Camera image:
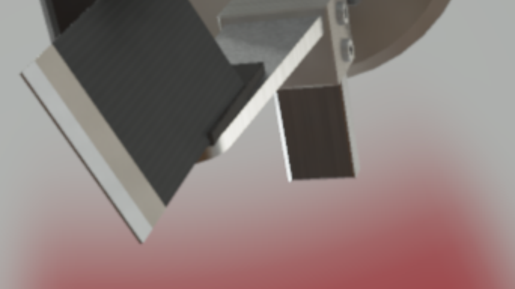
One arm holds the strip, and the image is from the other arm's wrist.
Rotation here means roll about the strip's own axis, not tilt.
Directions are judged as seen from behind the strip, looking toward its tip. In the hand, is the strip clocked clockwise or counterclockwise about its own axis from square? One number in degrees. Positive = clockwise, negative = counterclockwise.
+23
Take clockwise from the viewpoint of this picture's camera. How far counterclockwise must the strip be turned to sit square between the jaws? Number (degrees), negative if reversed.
-23
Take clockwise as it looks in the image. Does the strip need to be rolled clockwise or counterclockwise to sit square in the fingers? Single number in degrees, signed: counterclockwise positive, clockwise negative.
-23
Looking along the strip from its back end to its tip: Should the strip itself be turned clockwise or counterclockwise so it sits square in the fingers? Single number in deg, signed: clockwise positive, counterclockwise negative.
-23
